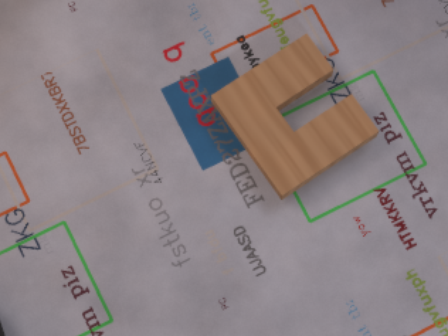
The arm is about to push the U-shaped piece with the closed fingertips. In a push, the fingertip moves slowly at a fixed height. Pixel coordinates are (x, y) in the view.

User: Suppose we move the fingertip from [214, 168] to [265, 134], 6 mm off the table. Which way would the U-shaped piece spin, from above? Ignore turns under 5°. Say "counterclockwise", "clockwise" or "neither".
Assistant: neither

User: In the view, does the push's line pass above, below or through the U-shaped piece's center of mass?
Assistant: Through it

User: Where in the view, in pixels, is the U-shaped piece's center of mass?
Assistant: [290, 118]

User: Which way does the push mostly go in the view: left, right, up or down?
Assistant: right
